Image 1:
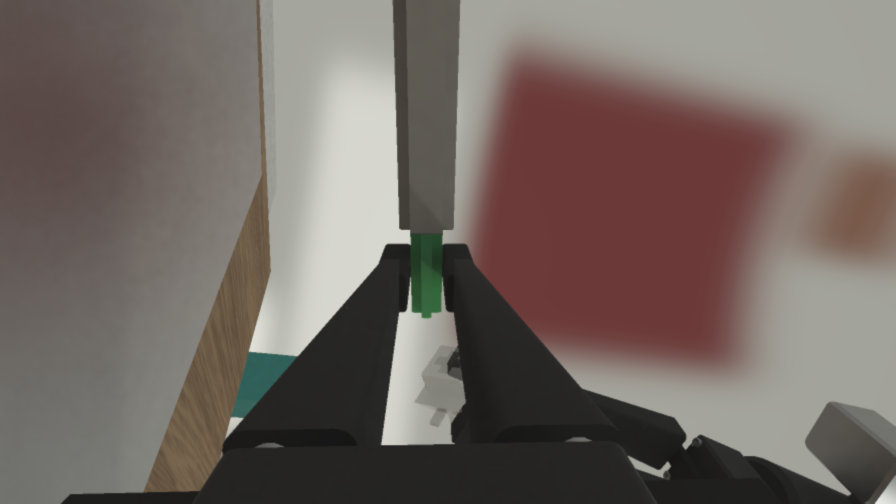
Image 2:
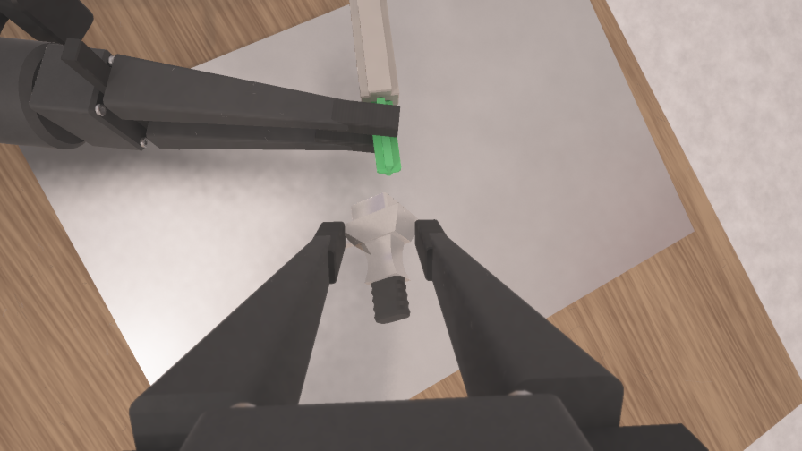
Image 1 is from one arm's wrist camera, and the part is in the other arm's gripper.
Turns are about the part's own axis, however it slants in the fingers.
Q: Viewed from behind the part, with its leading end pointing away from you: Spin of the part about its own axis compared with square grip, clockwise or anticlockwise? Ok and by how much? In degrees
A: Anticlockwise, 30 deg
